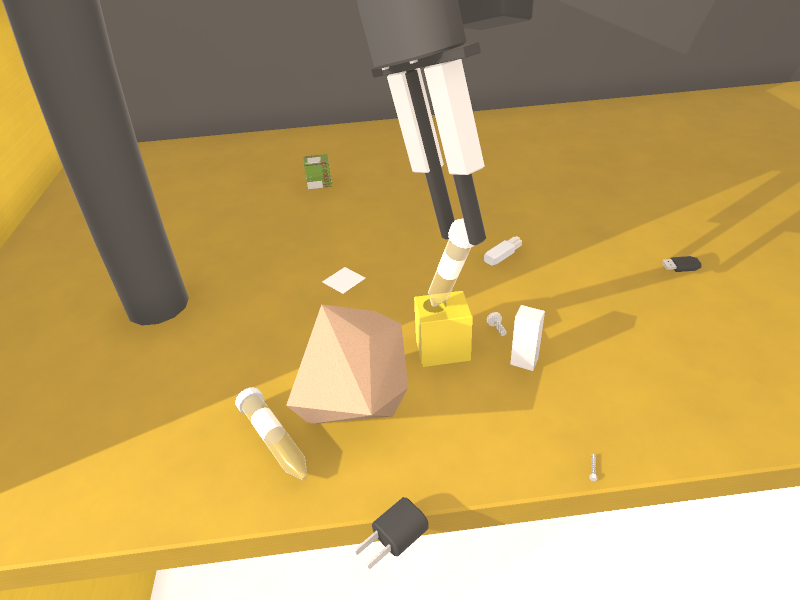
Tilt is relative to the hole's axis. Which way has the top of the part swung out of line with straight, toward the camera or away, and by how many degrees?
Toward the camera, 15°
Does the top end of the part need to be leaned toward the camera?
No
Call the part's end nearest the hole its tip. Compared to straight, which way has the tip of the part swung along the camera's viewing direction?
Away from the camera
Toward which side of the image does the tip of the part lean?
Left
